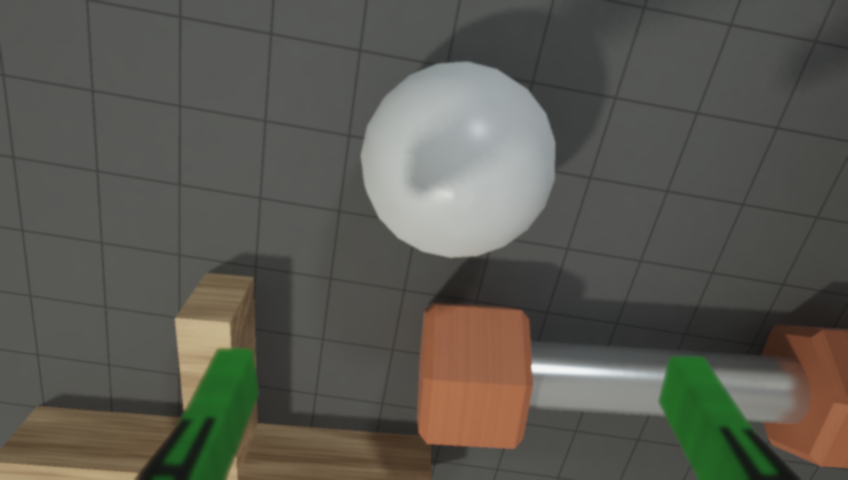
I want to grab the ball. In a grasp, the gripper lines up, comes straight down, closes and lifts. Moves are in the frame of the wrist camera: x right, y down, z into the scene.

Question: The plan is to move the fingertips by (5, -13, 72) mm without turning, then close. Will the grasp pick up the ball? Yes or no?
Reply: No

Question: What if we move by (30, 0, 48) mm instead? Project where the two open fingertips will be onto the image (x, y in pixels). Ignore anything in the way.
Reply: (419, 331) and (701, 337)

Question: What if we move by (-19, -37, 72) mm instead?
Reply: (260, 198) and (506, 203)

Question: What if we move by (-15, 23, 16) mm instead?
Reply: (207, 464) and (562, 470)

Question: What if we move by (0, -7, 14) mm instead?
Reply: (275, 323) and (636, 330)

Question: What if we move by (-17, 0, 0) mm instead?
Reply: (164, 372) and (570, 379)

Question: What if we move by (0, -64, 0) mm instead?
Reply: (256, 25) and (662, 34)

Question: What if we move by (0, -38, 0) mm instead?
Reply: (256, 168) and (662, 176)
